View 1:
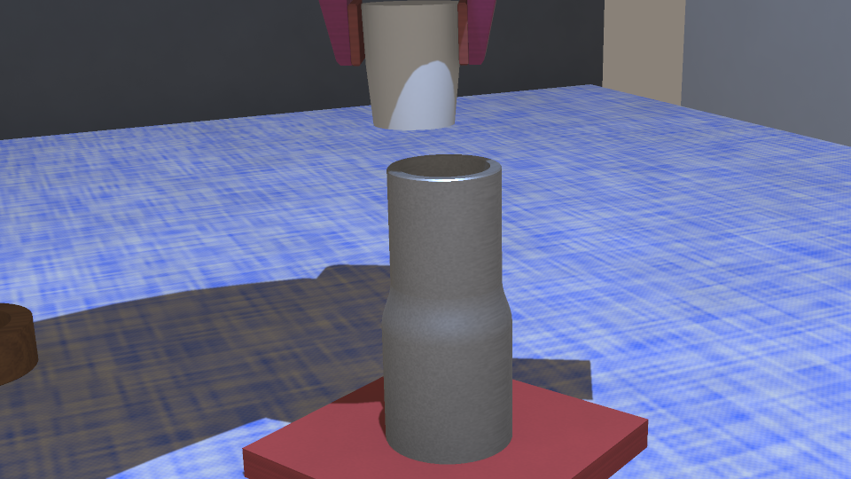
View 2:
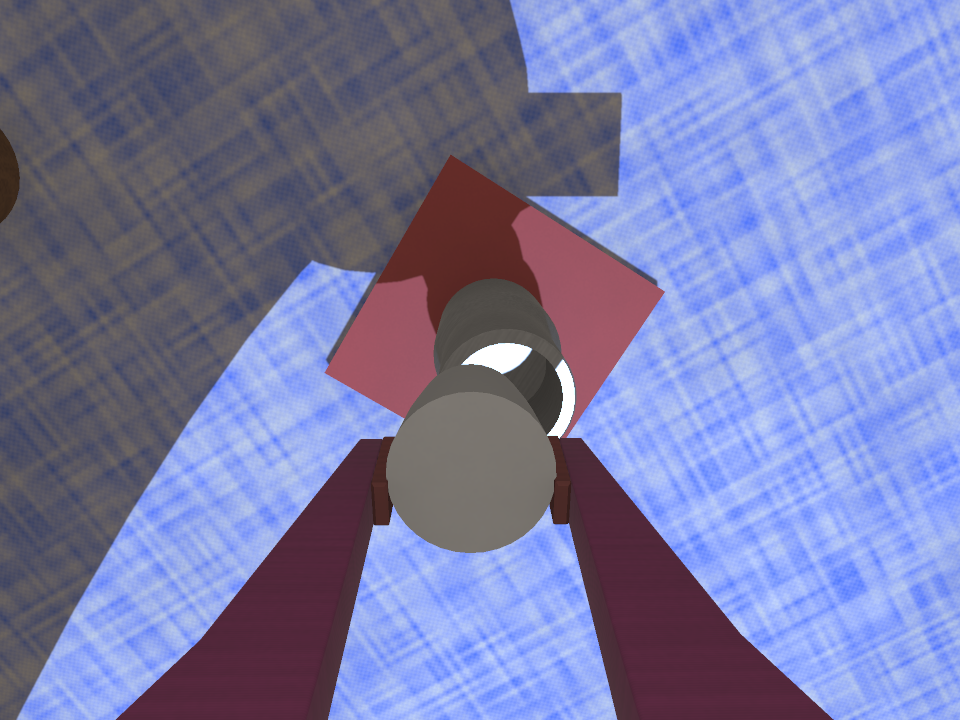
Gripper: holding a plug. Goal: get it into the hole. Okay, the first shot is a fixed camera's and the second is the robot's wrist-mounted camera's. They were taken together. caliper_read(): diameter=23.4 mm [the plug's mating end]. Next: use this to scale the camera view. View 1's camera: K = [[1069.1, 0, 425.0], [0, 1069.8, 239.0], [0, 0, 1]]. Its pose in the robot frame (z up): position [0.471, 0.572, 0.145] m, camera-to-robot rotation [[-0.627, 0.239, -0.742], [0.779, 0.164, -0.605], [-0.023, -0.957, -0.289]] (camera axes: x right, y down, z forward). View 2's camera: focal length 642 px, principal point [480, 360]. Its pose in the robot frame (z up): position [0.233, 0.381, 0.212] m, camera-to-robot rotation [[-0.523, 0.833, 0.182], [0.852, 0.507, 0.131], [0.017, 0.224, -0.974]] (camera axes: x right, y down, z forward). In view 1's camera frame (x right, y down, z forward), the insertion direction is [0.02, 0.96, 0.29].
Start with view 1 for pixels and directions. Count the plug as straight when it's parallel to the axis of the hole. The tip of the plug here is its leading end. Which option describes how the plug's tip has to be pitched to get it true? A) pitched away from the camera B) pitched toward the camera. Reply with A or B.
A

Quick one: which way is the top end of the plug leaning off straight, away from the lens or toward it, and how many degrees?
Away from the lens, 2°

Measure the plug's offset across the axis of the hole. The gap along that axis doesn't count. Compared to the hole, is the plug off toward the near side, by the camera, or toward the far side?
Toward the far side, 0.7 mm.

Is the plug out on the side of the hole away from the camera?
Yes

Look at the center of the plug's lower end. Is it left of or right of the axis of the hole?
Left
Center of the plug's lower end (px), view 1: [414, 123]
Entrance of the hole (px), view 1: [444, 166]
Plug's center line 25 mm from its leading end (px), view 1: [411, 22]
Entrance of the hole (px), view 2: [506, 398]
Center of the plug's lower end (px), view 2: [470, 416]
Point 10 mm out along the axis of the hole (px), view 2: [509, 413]
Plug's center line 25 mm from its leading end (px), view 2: [471, 462]
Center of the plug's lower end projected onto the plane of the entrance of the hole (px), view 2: [470, 400]
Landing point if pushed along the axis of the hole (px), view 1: [415, 166]
